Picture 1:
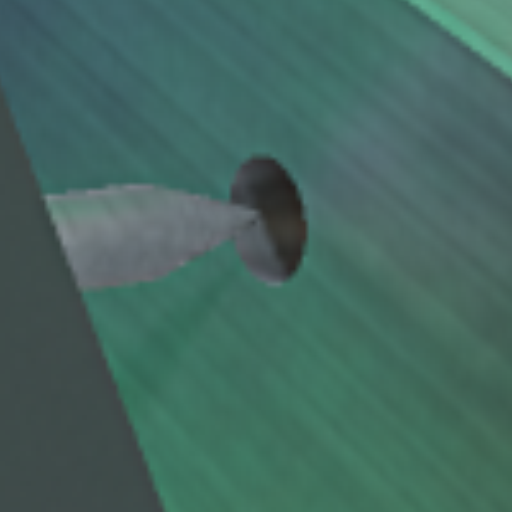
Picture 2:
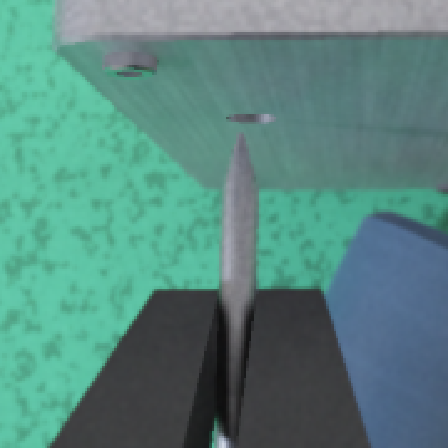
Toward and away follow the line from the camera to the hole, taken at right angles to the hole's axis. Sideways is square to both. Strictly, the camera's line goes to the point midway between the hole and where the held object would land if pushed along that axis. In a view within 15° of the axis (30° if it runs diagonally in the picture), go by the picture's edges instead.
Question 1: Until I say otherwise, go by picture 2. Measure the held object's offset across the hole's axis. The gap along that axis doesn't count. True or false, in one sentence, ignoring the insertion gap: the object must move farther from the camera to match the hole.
True, it must move farther from the camera.
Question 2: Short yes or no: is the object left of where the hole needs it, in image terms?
Yes
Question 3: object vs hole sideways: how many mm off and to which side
1.0 mm, left
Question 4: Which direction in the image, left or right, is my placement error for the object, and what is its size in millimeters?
Left, 1.0 mm
